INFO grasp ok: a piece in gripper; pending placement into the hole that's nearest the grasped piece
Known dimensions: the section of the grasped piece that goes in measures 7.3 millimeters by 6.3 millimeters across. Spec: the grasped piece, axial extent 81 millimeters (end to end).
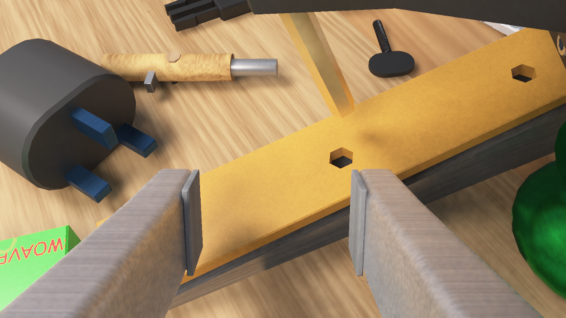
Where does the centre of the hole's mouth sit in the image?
(341, 157)
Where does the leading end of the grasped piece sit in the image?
(343, 108)
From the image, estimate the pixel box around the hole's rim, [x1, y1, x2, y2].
[329, 147, 353, 168]
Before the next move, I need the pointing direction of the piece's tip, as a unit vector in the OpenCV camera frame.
[0.37, 0.49, 0.79]
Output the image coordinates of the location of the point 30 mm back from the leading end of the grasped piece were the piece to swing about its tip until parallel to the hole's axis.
(332, 25)
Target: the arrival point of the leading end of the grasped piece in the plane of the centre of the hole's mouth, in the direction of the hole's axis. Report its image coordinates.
(347, 134)
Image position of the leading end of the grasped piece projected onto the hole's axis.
(337, 132)
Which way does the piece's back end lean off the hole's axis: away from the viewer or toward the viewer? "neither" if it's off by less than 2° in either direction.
toward
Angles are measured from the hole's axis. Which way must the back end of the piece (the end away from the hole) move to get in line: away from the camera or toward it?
Away from the camera
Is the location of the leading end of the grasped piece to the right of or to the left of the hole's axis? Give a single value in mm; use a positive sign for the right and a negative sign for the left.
2.8
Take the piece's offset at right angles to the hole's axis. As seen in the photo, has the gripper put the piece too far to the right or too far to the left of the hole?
It has put it too far to the right.
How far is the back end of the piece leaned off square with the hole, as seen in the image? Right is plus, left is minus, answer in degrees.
-11.4°
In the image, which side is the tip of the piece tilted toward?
Right
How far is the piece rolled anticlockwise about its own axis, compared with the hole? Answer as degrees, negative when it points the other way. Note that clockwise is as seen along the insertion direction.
-1.6
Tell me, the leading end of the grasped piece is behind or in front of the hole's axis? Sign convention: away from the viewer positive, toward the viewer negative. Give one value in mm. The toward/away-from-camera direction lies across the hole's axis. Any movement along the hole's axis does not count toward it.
8.2
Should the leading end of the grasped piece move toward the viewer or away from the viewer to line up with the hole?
toward
